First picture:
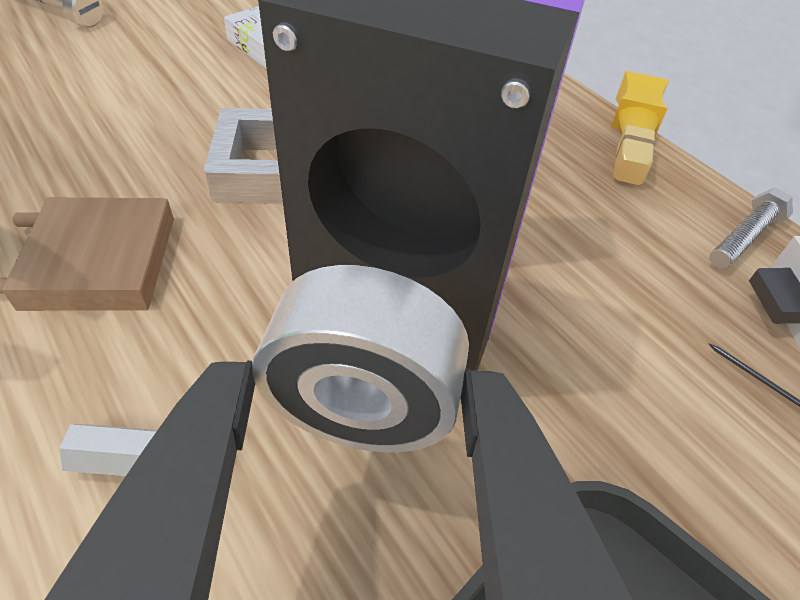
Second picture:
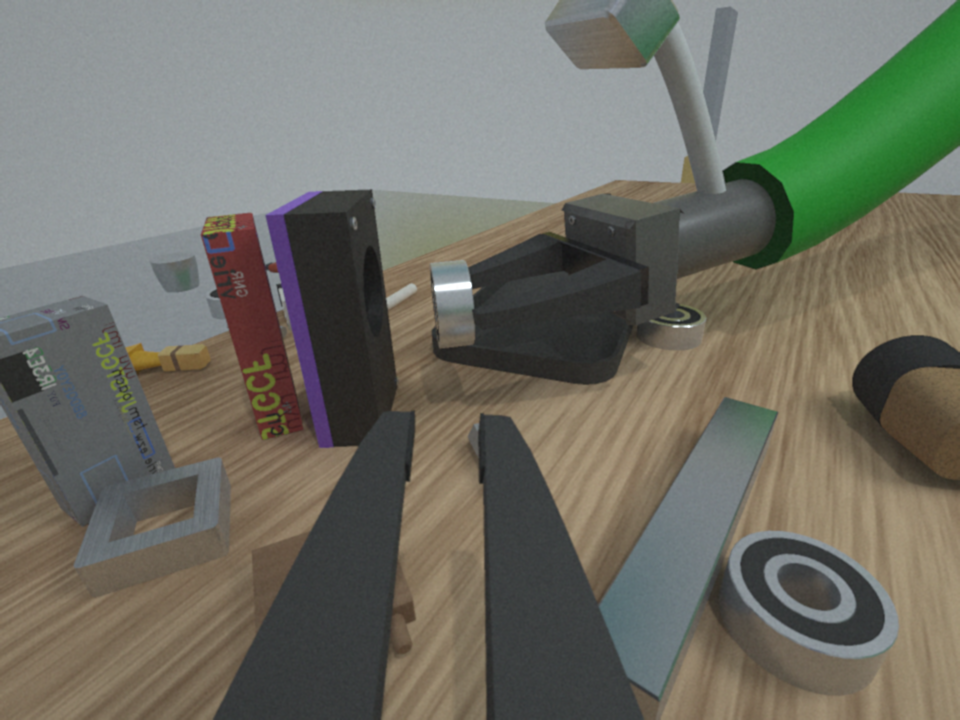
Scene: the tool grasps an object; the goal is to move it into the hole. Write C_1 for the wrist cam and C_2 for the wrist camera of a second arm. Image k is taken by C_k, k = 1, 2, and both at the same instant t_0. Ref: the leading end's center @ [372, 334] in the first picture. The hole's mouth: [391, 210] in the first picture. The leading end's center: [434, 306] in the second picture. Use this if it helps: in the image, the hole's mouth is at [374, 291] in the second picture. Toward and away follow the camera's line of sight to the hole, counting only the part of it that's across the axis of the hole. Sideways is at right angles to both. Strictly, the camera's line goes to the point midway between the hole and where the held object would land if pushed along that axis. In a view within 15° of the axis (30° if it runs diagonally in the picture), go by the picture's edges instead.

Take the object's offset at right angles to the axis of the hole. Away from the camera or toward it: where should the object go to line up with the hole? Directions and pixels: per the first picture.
Toward it
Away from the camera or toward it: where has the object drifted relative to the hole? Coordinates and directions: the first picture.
Away from it
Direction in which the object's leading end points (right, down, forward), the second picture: [-0.98, 0.12, -0.13]
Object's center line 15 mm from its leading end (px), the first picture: [353, 394]
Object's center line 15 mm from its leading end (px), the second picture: [465, 302]
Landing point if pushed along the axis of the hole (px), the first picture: [414, 251]
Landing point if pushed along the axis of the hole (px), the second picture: [379, 308]
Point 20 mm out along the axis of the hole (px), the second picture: [417, 290]
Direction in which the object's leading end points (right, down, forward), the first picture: [0.21, -0.73, 0.65]
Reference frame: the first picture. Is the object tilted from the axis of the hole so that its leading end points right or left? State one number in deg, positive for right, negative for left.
-8
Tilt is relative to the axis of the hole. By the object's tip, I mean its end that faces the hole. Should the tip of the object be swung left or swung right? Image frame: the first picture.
It should be swung right.
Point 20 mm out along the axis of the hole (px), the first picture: [356, 270]
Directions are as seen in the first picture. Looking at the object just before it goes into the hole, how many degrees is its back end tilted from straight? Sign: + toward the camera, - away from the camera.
+3°
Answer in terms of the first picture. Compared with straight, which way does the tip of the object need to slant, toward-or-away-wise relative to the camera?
Toward the camera
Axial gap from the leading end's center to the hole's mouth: 26.5 mm
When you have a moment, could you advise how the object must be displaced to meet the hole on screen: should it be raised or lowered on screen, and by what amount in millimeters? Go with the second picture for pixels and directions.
Raised, 7.8 mm
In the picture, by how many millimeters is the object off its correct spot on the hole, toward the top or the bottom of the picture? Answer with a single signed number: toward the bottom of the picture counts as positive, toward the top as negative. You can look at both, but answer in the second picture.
+7.8 mm
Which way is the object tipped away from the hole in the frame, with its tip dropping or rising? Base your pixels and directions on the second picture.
dropping
